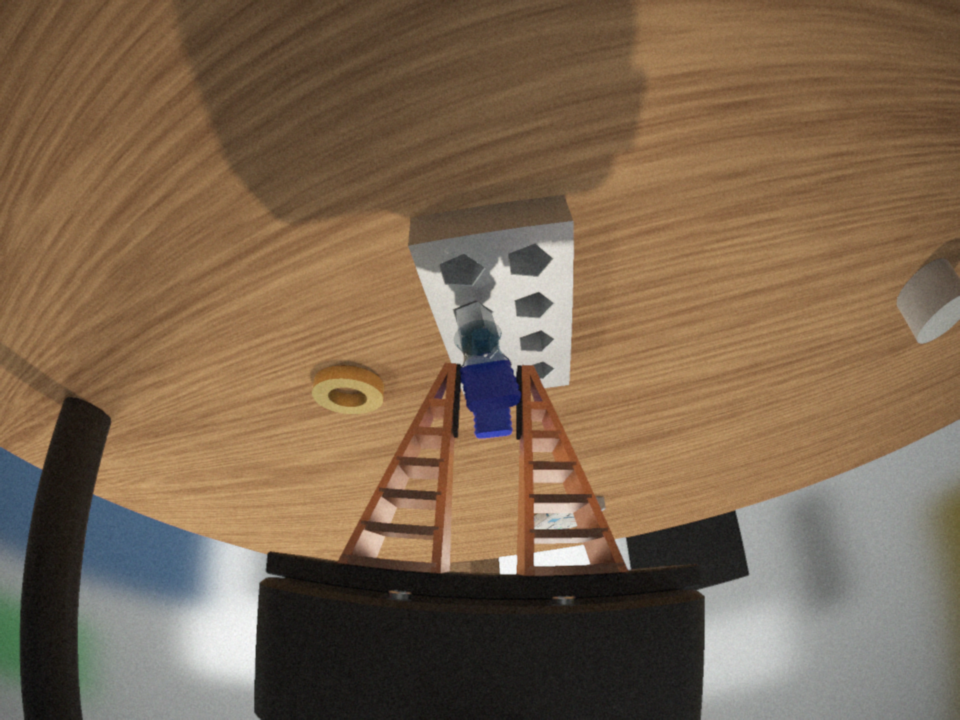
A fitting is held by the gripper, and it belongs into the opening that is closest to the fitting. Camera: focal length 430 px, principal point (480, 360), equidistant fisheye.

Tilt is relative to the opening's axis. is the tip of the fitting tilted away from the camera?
yes
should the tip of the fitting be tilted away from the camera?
no
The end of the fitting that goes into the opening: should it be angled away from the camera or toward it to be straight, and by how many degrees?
Toward the camera, 8°
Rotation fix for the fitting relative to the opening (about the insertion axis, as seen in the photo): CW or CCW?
CCW
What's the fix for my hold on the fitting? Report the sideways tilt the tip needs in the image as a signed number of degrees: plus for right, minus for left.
7°
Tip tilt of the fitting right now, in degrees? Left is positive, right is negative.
+7°
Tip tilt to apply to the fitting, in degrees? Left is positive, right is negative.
-7°
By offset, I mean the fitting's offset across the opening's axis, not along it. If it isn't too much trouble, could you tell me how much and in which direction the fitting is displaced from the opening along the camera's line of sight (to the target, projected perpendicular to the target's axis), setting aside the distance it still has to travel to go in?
5.2 mm toward the camera
